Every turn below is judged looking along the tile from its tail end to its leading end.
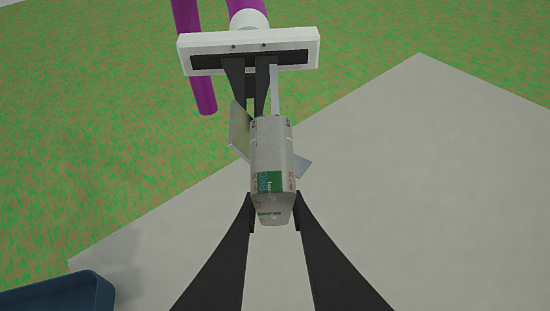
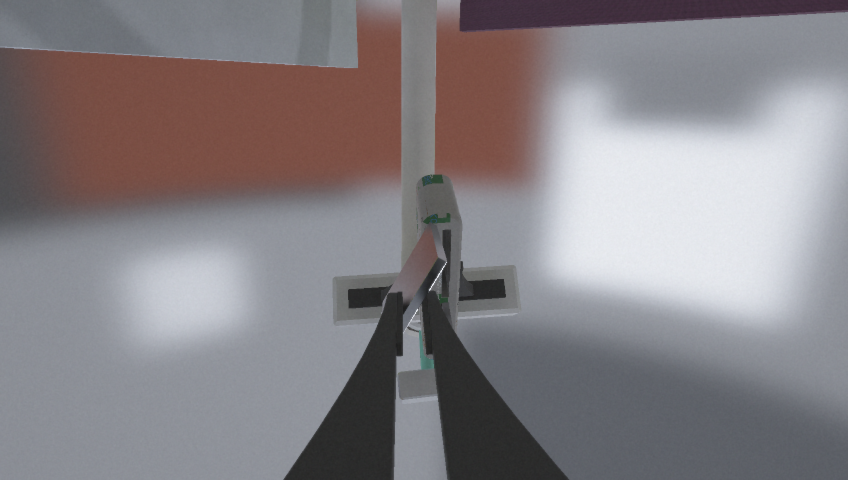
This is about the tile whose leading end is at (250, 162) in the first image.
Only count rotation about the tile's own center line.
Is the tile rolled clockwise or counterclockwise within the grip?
Clockwise

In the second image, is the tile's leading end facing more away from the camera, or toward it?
Away
